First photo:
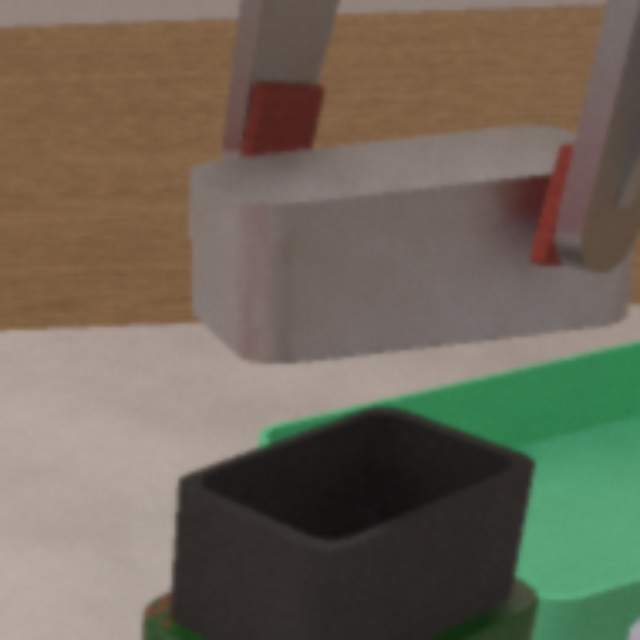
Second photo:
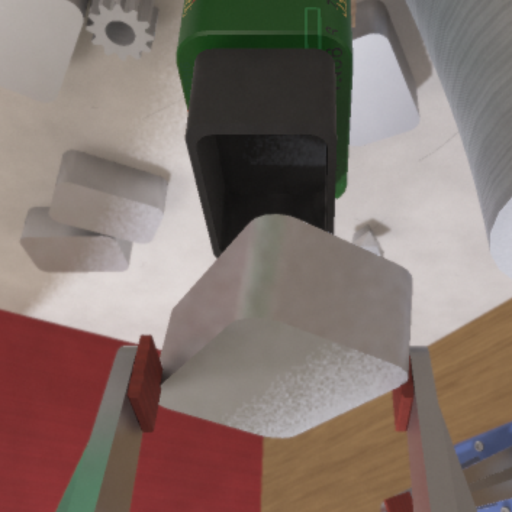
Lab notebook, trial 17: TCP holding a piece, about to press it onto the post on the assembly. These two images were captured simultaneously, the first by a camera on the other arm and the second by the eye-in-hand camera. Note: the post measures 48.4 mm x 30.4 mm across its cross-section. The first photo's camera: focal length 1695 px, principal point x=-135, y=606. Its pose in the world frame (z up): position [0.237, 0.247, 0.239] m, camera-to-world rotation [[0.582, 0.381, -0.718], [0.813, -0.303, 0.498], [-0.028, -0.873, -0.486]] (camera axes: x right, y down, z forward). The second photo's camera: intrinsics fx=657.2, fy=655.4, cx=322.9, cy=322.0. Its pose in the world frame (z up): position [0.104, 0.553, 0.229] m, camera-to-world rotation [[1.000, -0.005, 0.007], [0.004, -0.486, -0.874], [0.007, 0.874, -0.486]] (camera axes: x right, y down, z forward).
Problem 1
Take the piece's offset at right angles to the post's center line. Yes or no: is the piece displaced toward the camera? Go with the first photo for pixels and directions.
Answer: Yes
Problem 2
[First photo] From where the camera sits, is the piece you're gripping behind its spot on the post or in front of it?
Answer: In front
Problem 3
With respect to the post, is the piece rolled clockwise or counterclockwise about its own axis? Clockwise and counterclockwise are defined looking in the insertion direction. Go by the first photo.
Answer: clockwise
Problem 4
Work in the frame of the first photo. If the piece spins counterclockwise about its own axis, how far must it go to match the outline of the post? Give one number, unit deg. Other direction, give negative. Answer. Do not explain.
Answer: 31
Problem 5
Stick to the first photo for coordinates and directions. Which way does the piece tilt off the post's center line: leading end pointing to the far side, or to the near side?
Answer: near side
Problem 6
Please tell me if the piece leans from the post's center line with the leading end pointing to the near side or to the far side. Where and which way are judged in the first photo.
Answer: near side
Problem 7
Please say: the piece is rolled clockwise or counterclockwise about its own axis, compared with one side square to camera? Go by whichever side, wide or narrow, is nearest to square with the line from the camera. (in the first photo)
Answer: counterclockwise
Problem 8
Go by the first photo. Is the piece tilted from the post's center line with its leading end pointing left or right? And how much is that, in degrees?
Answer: right, 5°
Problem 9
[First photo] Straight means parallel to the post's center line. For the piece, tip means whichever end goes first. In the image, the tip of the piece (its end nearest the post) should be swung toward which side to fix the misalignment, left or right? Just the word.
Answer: left
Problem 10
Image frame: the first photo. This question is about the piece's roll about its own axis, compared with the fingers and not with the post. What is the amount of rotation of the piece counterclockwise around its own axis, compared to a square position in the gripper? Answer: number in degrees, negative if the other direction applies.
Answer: -31
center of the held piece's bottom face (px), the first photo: x=400, y=313
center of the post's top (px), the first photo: x=357, y=472
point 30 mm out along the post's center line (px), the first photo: x=382, y=273
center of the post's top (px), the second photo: x=268, y=203
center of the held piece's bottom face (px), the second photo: x=282, y=298
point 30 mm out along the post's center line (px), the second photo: x=263, y=318
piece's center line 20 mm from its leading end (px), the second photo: x=268, y=387
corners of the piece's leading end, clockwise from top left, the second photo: x=266, y=203, x=426, y=276, x=293, y=362, x=163, y=317
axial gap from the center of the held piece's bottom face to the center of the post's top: 2.53 cm
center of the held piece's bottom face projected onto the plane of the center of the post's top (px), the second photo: x=285, y=203
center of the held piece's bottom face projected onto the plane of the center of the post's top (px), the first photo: x=378, y=480
